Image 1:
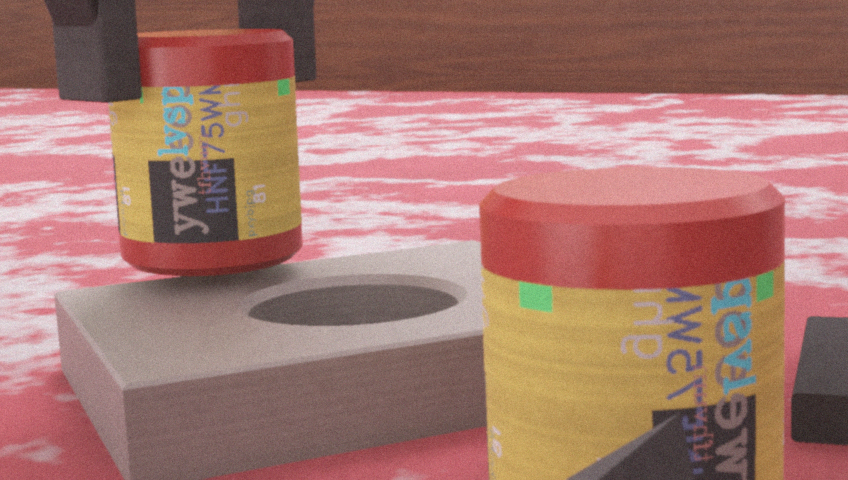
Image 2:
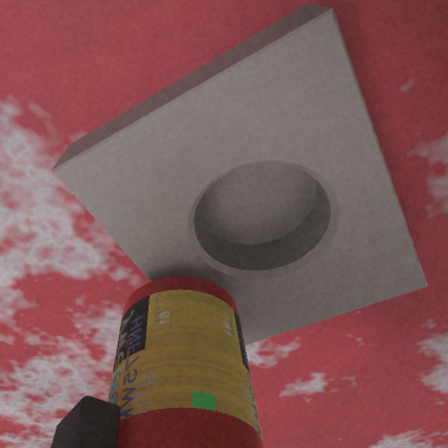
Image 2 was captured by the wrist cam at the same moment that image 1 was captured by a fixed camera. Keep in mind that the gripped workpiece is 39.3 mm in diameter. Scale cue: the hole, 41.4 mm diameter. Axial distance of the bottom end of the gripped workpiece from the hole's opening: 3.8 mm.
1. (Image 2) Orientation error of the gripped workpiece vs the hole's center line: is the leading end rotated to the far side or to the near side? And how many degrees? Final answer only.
Far side, 1°
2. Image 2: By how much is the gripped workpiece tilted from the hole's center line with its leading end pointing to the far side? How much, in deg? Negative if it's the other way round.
1
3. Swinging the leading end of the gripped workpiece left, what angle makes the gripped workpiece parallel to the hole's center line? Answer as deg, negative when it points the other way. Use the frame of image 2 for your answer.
-1
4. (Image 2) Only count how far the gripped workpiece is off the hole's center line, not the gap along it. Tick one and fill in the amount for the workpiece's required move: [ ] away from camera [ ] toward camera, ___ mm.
Toward camera, 31.7 mm
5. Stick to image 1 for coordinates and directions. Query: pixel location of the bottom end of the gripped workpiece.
x=213, y=257
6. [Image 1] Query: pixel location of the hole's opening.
x=352, y=297
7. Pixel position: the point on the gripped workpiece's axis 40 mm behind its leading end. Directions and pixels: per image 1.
x=201, y=73
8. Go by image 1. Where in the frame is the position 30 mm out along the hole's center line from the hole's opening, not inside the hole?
x=344, y=145
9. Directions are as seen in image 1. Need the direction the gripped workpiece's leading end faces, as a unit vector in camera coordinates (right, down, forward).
[0.03, 0.98, 0.20]
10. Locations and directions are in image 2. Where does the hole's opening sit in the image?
x=262, y=226
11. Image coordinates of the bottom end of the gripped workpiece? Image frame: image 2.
x=180, y=313
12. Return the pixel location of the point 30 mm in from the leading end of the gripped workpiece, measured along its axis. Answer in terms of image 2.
x=181, y=410
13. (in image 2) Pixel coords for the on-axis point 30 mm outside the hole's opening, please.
x=289, y=313
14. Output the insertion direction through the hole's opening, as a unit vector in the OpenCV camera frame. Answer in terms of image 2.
[0.02, -0.49, 0.87]
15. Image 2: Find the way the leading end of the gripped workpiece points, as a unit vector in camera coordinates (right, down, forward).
[0.00, -0.47, 0.88]
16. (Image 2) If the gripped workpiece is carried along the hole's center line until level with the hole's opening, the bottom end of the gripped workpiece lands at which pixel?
x=180, y=303
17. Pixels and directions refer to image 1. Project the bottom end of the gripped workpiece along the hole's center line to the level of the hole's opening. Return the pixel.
x=214, y=274
